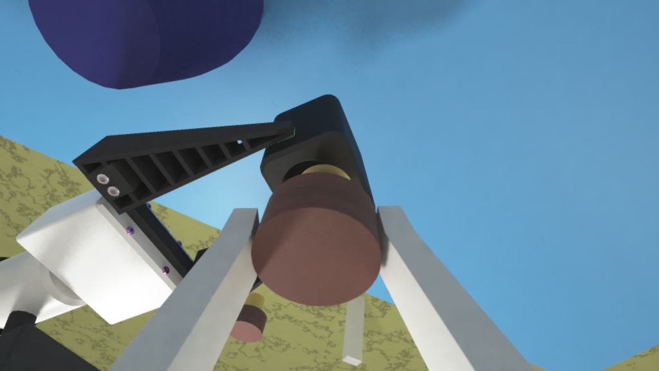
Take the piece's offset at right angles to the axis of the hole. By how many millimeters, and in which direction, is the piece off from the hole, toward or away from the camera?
4.5 mm toward the camera

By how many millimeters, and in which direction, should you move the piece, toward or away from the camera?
4.5 mm away from the camera

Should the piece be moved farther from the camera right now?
Yes

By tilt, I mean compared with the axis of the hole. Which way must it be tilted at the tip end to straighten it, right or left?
left

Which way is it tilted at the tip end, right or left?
right

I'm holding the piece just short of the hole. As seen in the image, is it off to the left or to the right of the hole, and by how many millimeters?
To the right, 6.5 mm

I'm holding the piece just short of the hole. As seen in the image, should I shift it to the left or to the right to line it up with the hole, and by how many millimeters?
To the left, 6.5 mm
